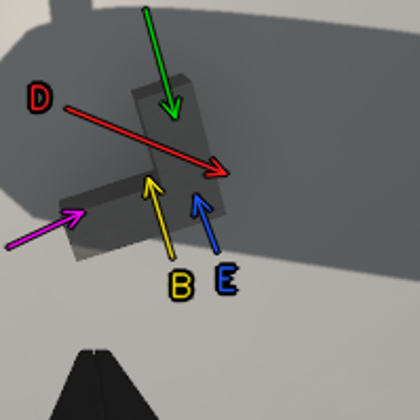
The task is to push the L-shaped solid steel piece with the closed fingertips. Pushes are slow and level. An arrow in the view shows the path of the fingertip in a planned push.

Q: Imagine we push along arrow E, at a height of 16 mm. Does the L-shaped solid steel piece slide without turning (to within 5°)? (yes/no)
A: no
